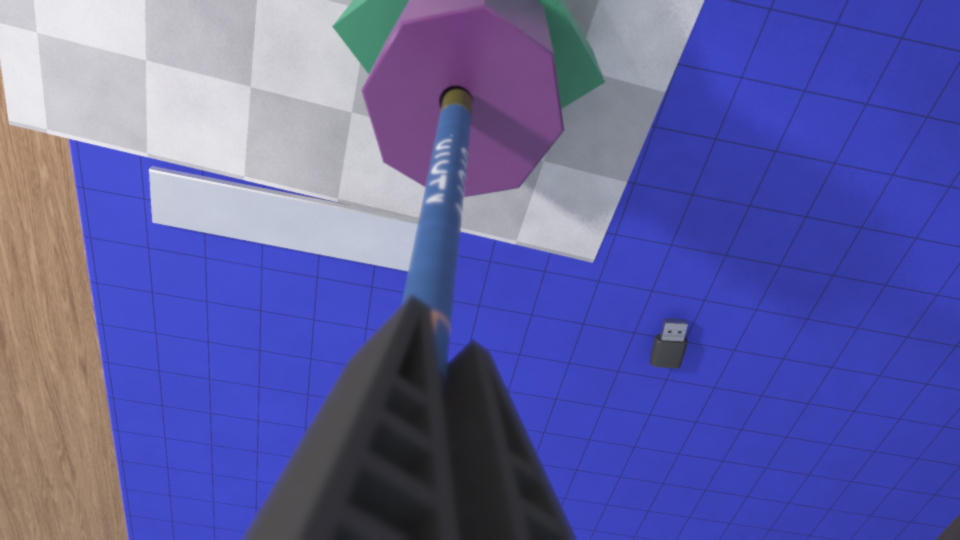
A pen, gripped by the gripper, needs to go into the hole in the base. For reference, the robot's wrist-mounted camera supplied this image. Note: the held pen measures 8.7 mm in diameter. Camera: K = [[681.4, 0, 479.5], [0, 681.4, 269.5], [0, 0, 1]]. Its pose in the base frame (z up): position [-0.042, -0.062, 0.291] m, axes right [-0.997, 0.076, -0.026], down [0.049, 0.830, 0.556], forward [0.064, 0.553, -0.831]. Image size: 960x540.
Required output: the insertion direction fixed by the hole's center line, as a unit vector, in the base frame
[0.00, 0.00, -1.00]
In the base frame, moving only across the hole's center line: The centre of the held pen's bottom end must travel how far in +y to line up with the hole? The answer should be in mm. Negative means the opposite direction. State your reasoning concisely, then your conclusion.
Move right ≈ -0.6 mm, along [-0.97, 0.24, 0.00]
Move away from the camera ≈ 0.3 mm, along [0.24, 0.97, 0.00]
y: -0.6 × 0.24 + 0.3 × 0.97 = 0.1 mm
Answer: 0.1
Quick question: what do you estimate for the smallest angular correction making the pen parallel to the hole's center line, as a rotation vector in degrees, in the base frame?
[0, 0, 0]
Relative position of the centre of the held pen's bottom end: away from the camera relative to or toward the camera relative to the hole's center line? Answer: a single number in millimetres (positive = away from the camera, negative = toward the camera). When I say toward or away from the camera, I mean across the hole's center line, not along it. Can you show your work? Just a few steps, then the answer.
Leading end at (457, 102), hole at (456, 102)
Gap along the axis ≈ 1.2 mm
Pushed straight in, it lands at (458, 101)
Its miss has a component of 1.1 px toward the camera
Scale that way ≈ 3.29 px/mm
Offset = 1.1 / 3.29 = 0.3 mm
Answer: -0.3
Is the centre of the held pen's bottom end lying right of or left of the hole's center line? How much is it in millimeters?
0.6 mm right
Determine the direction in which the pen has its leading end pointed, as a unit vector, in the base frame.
[0.00, 0.00, -1.00]
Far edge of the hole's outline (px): (453, 118)
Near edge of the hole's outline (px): (458, 85)
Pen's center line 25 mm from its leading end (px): (452, 136)
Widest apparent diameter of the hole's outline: 34 px
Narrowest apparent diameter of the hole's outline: 33 px
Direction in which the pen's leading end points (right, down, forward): [0.03, -0.56, 0.83]
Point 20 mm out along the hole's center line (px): (451, 128)
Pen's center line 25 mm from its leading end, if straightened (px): (452, 136)
